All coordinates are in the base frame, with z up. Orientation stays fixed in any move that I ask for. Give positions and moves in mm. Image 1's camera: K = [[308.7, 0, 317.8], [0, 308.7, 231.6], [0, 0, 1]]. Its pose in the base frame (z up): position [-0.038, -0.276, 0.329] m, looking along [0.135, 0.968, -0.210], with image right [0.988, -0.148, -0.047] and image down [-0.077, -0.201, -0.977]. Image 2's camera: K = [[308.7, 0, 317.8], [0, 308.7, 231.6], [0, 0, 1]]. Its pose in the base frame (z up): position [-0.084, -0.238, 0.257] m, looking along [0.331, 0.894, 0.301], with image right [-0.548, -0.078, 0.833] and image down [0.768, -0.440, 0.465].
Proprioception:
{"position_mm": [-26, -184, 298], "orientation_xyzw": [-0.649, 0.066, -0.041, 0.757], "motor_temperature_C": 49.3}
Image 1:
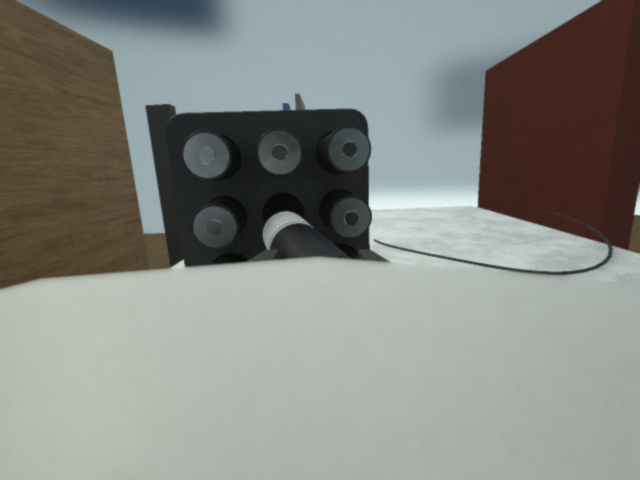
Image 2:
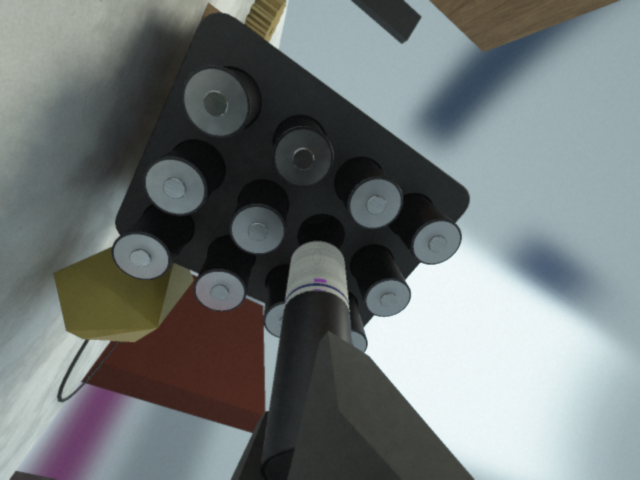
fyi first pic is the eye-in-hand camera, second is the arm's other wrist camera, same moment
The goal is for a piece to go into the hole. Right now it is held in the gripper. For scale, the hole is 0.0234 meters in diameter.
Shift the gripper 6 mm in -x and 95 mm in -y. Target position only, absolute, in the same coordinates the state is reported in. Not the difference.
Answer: [-32, -279, 298]

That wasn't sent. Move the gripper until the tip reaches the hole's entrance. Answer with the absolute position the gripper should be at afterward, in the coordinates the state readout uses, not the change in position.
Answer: [-25, -154, 303]
